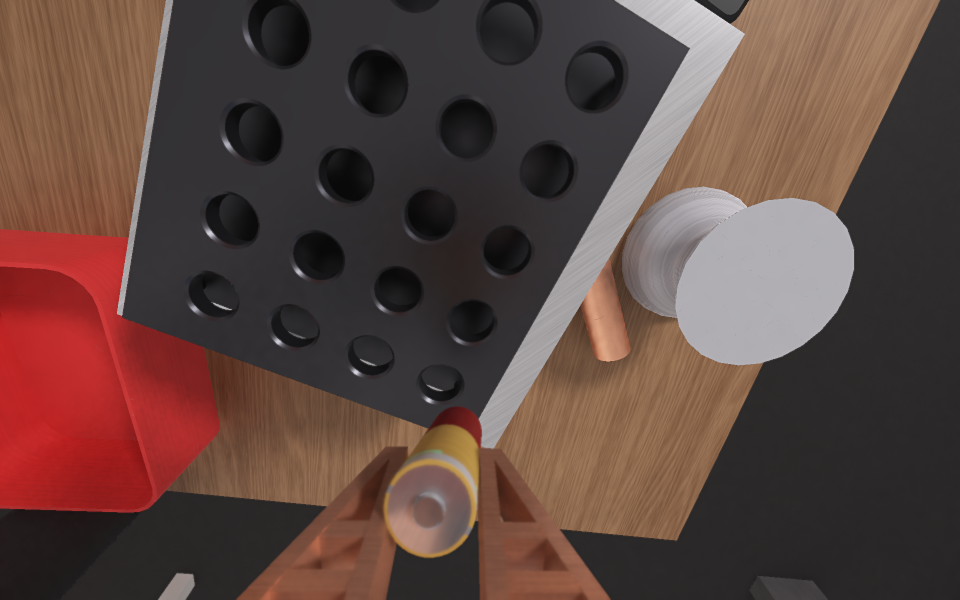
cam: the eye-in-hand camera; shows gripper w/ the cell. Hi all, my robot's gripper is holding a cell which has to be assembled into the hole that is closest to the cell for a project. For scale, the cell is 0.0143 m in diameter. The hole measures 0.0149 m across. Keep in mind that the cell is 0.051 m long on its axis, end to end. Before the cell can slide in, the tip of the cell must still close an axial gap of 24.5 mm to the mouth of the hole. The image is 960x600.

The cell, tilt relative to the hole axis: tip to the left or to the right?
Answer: right

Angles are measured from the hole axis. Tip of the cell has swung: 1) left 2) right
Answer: 2

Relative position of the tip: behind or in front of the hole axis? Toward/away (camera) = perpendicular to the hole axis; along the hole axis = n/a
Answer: in front

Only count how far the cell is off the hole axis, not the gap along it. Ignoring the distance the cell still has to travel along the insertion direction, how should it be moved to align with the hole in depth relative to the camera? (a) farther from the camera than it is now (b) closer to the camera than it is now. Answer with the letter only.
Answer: a

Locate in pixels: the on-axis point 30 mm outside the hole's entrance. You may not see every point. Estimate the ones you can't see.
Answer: [432, 447]

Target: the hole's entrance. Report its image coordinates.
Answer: [440, 384]

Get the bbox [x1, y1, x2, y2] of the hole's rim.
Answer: [418, 366, 461, 402]

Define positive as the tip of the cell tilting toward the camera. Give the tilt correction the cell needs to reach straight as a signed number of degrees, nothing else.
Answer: 27

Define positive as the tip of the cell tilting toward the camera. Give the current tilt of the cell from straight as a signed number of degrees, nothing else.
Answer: -27

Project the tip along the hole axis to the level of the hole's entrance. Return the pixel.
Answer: [459, 383]

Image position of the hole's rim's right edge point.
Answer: [461, 386]

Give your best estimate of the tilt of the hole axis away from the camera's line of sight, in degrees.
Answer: 34

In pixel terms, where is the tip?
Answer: [457, 431]

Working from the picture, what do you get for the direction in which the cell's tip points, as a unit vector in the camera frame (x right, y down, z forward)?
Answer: [0.02, 0.12, 0.99]

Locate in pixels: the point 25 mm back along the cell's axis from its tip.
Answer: [447, 458]
